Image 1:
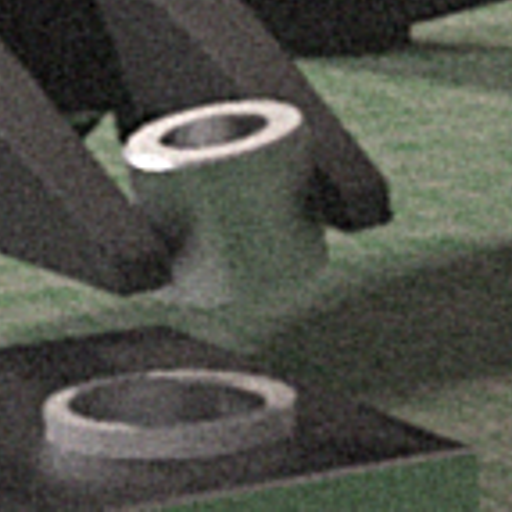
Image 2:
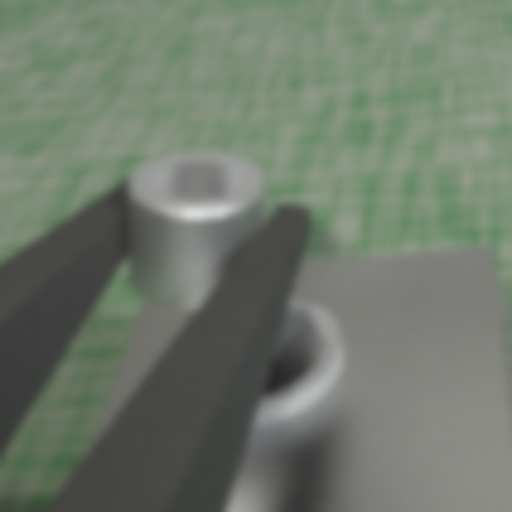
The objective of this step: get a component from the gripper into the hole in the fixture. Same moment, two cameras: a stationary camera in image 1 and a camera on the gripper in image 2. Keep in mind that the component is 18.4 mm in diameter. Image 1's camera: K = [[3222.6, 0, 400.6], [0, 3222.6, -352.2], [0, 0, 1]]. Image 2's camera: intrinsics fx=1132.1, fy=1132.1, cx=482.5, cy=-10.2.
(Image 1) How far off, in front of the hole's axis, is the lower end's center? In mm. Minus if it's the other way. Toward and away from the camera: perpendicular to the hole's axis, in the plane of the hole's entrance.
-0.6
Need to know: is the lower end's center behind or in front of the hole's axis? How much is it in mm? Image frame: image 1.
0.6 mm behind
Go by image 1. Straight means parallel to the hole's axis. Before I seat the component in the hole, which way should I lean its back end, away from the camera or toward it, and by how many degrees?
Away from the camera, by 8 degrees.
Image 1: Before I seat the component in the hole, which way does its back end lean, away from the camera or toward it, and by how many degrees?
Toward the camera, by 8 degrees.
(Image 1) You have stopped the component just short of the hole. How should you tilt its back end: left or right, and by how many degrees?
Right, 8°
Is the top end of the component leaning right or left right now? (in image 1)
Left
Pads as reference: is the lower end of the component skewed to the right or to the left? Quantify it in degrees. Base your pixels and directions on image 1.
0°
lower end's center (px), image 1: (238, 270)
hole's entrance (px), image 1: (170, 400)
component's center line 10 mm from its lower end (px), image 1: (222, 175)
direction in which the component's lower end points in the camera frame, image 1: [0.16, 0.98, 0.15]
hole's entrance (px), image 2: (254, 350)
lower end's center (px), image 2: (195, 272)
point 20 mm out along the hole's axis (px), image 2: (232, 233)
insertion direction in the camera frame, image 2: [0.08, 0.93, 0.37]
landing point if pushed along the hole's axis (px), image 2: (210, 343)
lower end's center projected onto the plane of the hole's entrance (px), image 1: (242, 395)
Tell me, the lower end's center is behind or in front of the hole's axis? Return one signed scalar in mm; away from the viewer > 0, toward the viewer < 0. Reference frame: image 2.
4.2
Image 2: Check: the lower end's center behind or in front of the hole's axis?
behind
